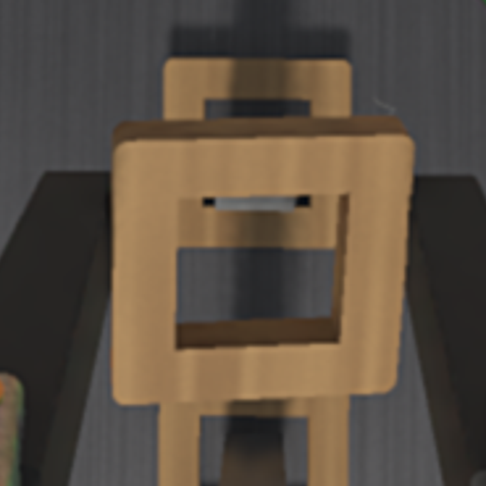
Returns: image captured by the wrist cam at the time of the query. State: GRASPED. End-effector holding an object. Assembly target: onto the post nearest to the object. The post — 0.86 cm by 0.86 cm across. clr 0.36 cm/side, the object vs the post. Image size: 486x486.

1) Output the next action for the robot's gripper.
Swing the object's rear end 7.9 deg to the left and 22.9 deg toward the top of the picture, pivoting on its leading end. Move the object 6.4 mm toward the top of the picture. Then push it straight on.

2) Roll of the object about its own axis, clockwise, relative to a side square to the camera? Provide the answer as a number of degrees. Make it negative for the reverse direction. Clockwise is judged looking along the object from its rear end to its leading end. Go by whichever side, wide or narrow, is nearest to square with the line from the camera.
+15.7

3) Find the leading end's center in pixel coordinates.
[254, 247]

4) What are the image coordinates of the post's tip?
[255, 170]

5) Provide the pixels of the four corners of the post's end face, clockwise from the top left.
[216, 130], [295, 131], [294, 210], [215, 210]

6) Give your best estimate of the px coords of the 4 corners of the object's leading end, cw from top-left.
[112, 119], [403, 113], [384, 364], [110, 376]

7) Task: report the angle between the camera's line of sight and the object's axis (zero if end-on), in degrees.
29.7

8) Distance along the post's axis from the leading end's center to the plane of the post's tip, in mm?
Can't tell exactly when looking along the axis: probably 14 to 31 mm. A side view would settle it.

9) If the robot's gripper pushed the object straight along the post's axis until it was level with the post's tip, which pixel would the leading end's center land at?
[255, 229]
